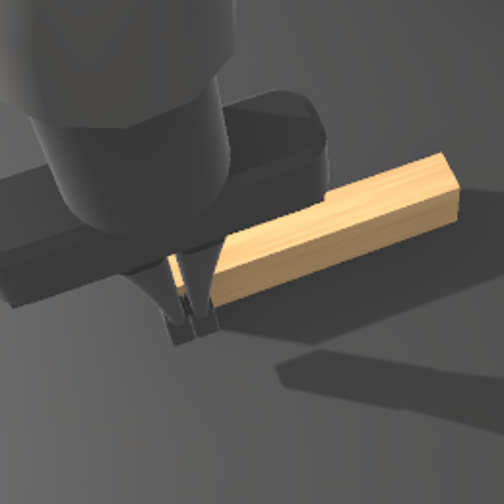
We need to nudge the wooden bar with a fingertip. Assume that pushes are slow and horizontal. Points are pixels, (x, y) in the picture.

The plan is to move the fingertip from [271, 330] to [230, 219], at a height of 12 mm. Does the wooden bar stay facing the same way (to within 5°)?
No
